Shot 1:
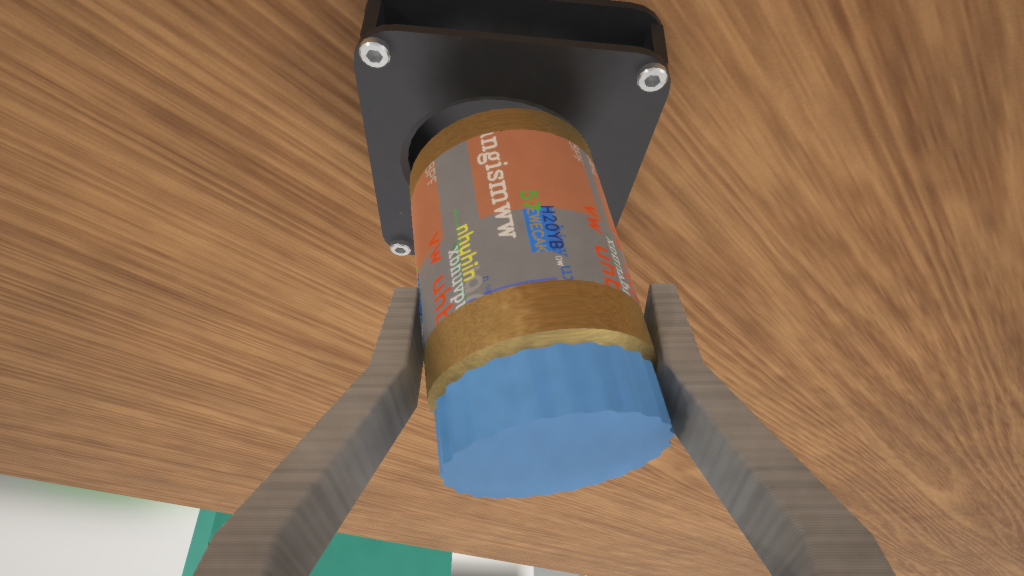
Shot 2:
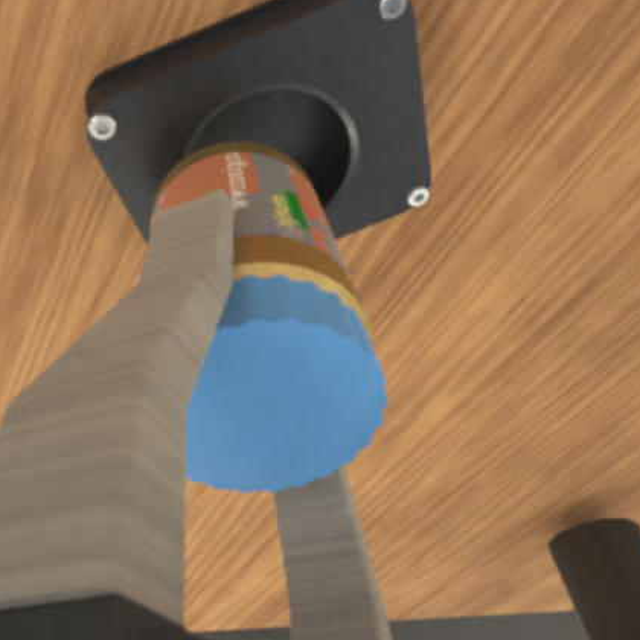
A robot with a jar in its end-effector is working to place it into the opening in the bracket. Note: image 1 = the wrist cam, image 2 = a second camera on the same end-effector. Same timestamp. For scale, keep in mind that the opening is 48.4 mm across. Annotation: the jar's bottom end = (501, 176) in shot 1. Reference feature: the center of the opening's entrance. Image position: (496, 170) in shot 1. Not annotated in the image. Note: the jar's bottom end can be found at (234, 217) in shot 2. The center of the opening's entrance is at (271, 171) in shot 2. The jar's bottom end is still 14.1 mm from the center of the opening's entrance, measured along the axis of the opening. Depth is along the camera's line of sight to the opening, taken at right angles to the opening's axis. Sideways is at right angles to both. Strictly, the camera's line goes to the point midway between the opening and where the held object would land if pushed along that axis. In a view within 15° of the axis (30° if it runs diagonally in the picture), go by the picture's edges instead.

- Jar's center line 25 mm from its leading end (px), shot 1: (517, 257)
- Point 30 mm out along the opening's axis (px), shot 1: (491, 262)
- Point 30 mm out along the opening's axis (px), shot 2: (302, 235)
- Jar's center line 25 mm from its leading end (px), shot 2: (242, 268)
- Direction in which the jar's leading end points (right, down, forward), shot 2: [-0.07, -0.56, 0.83]
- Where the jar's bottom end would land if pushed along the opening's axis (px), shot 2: (224, 188)
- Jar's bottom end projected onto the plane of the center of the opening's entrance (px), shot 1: (503, 133)
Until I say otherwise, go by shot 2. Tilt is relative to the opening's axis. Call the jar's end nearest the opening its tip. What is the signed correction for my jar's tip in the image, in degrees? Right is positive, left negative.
-5°
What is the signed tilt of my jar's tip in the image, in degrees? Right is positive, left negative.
5°
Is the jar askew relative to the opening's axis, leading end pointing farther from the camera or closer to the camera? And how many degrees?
10° farther
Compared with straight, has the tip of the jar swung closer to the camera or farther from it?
farther
